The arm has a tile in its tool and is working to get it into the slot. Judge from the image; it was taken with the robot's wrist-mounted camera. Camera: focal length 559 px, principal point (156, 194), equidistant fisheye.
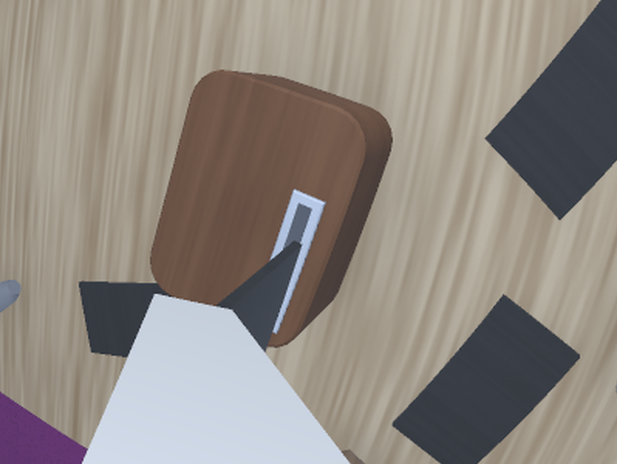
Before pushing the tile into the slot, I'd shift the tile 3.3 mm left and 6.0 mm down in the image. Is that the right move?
Not yet. That move goes the wrong way. Swing the tile's back end 5° up in the image, pivoting on its tip. Move the tile 3.3 mm left and 6.0 mm up in the image. Then push it straight in.
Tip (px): (279, 299)
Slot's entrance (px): (284, 265)
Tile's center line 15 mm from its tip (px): (255, 323)
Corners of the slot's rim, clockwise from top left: (298, 202), (312, 208), (270, 322), (258, 316)
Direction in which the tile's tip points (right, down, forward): [0.57, -0.24, 0.79]
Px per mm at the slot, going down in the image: 3.4
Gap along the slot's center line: 10.5 mm
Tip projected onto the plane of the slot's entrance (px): (294, 287)
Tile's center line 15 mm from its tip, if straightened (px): (255, 317)
